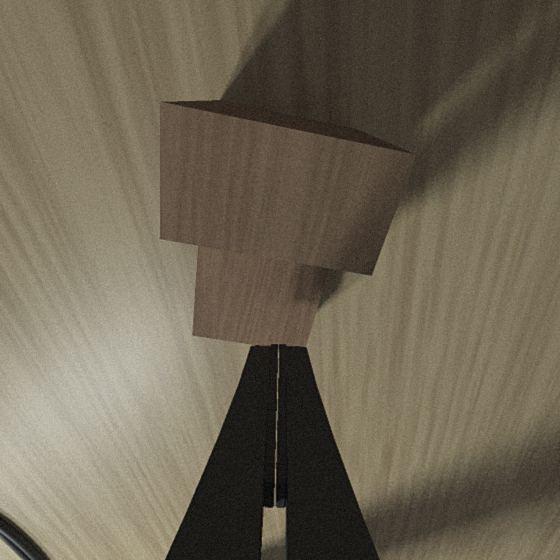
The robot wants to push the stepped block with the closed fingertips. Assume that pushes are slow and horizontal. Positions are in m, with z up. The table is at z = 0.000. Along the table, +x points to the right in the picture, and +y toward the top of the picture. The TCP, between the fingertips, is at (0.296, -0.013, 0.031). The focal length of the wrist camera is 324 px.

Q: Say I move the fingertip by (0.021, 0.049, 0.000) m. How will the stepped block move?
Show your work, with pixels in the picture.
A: The push goes from (278, 356) to (366, 202).
In the picture, it goes mostly up.
The center of mass is at (270, 222). Projected to the push's height, it's at (269, 238).
The push's line passes right of the center of mass.
Pushing up, right of the center of mass, turns it counterclockwise.
Answer: It slides, and turns counterclockwise by about 15° (seen from above).

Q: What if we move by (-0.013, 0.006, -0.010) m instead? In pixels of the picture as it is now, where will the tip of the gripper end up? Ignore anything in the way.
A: (239, 321)

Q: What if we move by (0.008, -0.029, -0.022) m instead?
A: (298, 372)
